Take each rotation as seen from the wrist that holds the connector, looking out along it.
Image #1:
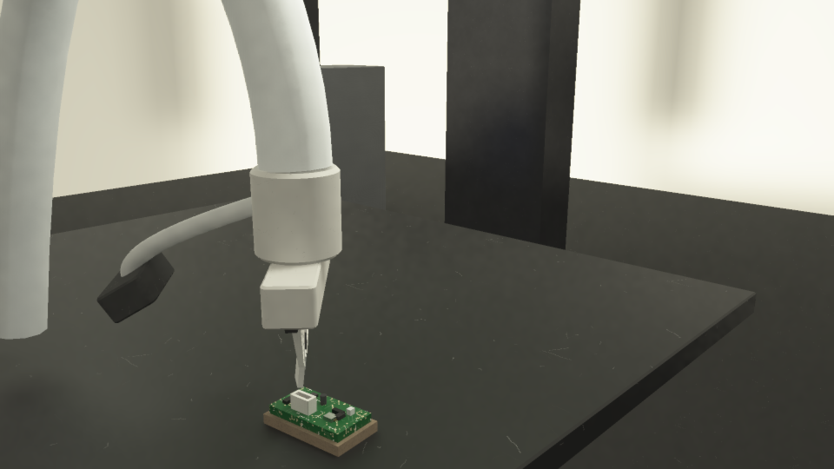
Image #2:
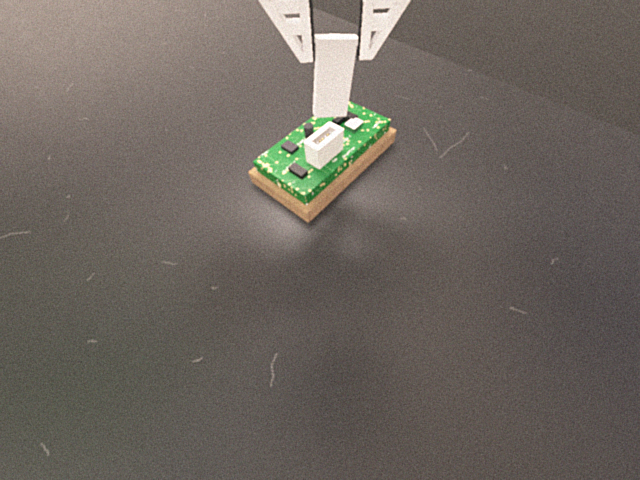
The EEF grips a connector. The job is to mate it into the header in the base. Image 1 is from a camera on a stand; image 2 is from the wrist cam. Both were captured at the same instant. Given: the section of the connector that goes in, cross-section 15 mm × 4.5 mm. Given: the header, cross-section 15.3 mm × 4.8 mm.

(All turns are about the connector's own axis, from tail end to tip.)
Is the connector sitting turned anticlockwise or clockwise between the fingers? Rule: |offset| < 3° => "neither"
anticlockwise
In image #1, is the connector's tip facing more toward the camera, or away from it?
away
